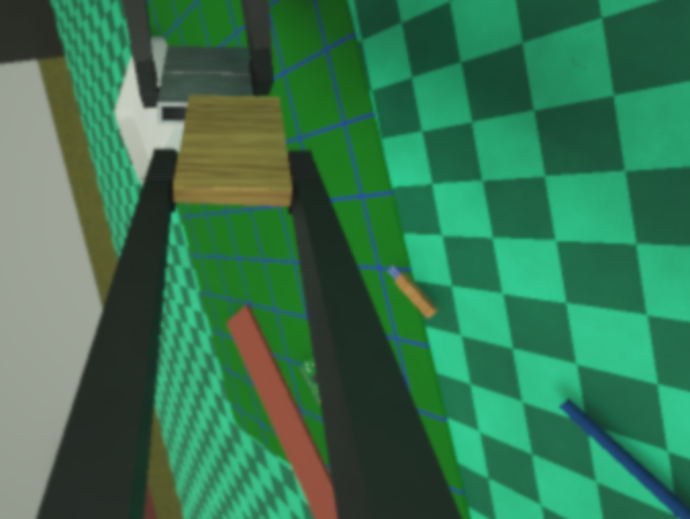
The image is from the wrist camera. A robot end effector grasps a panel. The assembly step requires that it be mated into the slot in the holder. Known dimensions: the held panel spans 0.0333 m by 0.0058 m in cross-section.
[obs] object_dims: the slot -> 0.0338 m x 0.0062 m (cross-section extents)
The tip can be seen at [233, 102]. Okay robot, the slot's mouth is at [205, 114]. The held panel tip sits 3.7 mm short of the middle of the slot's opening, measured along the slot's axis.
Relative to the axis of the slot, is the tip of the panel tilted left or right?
Right
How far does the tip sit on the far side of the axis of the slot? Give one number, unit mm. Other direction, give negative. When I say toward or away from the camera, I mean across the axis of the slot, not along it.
-7.3
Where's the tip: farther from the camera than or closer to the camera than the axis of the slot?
Closer
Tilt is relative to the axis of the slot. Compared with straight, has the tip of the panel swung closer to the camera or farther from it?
farther
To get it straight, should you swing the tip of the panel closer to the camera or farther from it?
closer
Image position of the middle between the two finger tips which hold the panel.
[231, 166]
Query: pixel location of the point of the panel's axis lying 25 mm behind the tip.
[233, 136]
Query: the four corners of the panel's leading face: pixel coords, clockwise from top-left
[189, 94], [279, 97], [277, 111], [189, 108]
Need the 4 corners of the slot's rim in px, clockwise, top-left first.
[161, 106], [249, 108], [247, 122], [162, 120]
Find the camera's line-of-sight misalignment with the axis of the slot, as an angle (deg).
31
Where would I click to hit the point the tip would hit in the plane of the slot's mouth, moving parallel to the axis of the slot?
[233, 97]
